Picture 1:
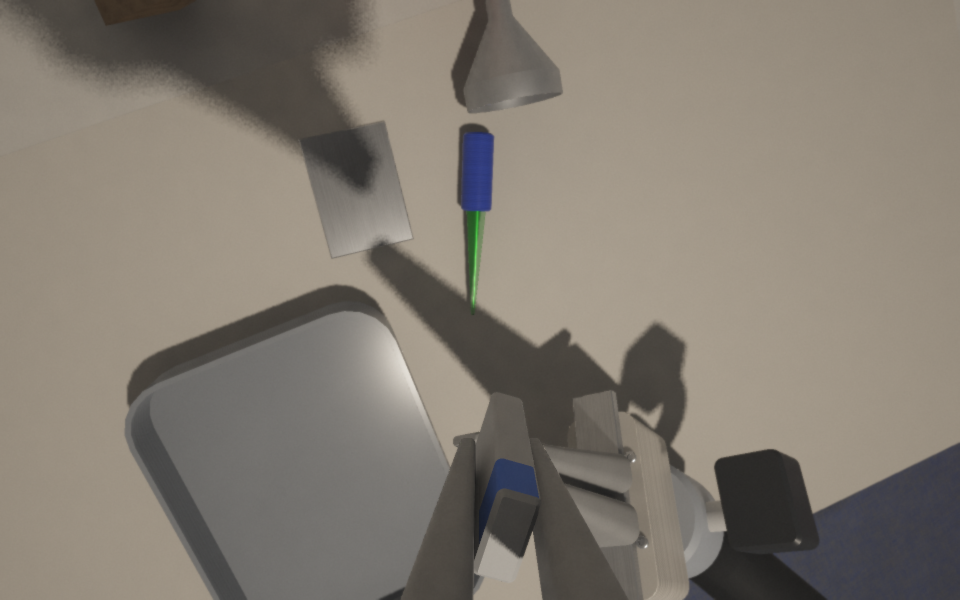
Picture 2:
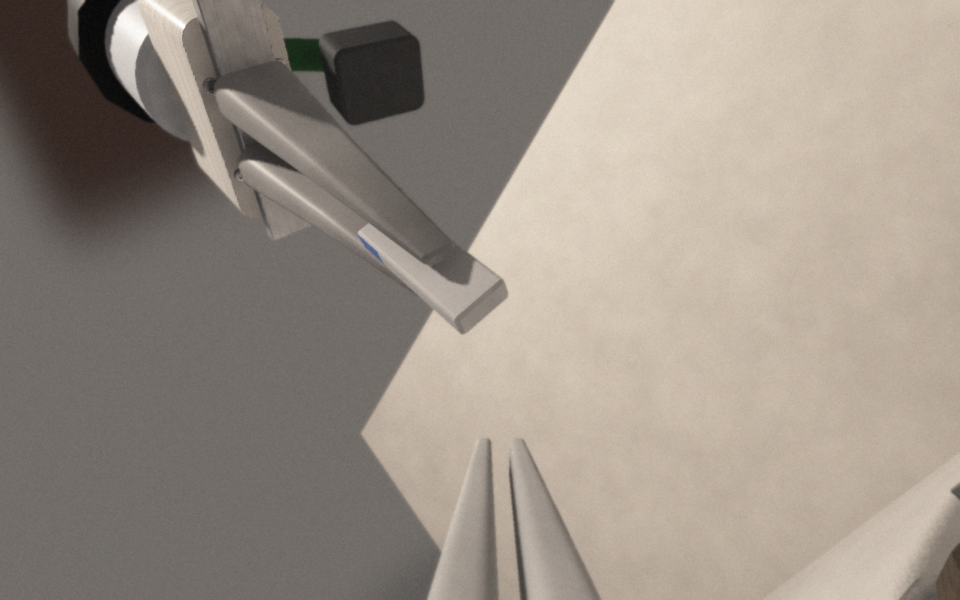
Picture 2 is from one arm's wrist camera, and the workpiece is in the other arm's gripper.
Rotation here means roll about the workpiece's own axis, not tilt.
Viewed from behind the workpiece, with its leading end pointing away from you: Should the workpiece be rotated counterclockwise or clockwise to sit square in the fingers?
counterclockwise
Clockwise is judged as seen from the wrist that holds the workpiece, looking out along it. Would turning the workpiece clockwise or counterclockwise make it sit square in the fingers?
counterclockwise
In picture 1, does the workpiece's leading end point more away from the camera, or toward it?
away
